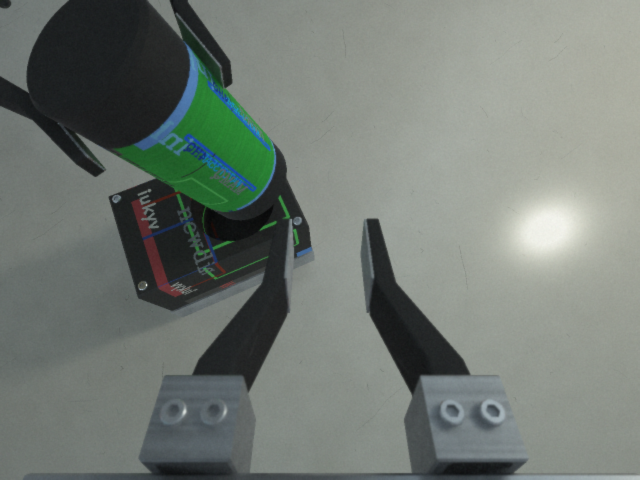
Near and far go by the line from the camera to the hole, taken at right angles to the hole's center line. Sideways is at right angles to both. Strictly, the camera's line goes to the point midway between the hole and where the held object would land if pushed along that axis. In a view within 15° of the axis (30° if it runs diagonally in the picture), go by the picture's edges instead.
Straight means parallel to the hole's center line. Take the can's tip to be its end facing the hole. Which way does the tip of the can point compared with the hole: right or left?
Right

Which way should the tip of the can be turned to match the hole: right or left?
Left

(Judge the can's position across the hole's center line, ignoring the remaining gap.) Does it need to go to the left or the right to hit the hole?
left
